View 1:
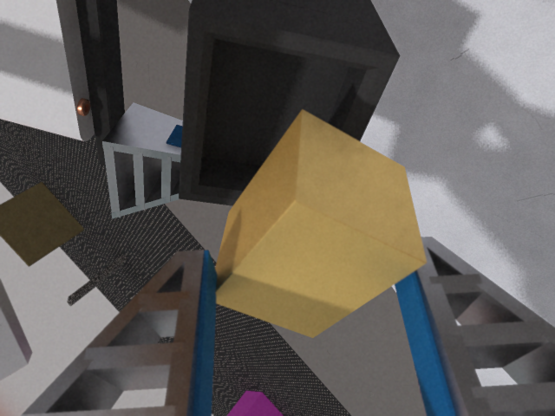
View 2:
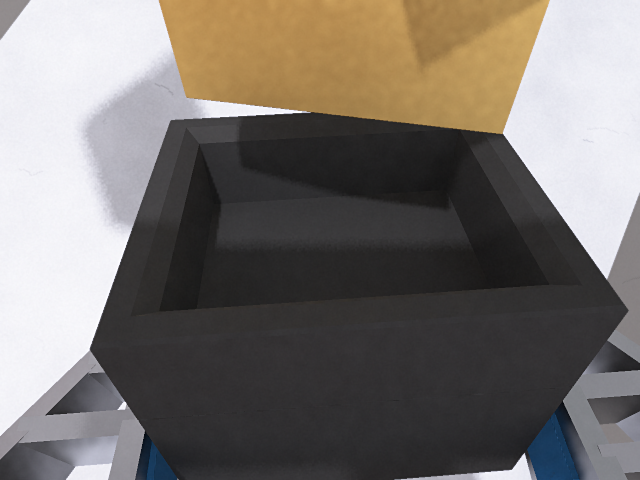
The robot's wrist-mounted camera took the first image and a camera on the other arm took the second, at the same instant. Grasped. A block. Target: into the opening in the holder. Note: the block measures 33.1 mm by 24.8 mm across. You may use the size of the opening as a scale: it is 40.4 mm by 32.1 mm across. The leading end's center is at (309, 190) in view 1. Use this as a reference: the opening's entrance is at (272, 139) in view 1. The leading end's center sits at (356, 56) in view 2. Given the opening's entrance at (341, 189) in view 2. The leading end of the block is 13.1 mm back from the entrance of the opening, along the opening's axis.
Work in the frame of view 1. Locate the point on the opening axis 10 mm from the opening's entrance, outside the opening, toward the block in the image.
(273, 167)

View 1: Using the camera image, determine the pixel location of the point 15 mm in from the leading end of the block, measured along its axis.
(307, 242)

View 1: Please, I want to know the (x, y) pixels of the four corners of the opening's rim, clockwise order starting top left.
(213, 42), (368, 74), (313, 205), (197, 189)

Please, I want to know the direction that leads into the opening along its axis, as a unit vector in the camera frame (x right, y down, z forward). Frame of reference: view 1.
[-0.03, -0.73, 0.68]

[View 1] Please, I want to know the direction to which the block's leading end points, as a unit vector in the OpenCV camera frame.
[0.08, -0.71, 0.70]

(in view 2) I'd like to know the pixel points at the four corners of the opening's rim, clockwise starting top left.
(196, 133), (461, 118), (555, 272), (153, 300)

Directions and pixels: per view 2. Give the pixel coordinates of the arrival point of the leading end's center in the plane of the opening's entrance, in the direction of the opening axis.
(353, 150)

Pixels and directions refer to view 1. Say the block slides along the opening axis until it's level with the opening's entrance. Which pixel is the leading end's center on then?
(305, 153)

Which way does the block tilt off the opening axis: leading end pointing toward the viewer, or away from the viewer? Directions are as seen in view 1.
away

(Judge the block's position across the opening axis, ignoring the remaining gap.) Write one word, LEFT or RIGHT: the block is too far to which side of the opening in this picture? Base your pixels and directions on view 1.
RIGHT

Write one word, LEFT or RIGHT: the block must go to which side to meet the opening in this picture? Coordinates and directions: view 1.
LEFT

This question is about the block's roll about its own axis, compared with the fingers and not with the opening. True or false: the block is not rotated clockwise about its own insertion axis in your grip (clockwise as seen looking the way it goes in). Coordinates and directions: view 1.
False

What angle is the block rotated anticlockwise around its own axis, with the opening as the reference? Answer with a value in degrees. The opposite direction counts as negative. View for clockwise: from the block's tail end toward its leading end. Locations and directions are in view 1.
-17

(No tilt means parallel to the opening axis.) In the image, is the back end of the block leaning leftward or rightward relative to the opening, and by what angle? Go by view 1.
Leftward, 6°

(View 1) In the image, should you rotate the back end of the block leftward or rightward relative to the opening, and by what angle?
Rightward, 6°

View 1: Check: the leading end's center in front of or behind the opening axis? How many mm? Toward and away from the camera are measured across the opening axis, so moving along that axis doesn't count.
behind, 5.1 mm

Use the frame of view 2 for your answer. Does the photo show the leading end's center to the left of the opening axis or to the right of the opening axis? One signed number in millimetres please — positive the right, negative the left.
1.5

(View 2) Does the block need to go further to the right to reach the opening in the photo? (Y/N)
N

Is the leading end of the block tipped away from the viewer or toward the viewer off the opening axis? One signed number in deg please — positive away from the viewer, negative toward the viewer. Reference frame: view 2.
7

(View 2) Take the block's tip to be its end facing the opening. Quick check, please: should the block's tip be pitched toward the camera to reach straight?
Yes
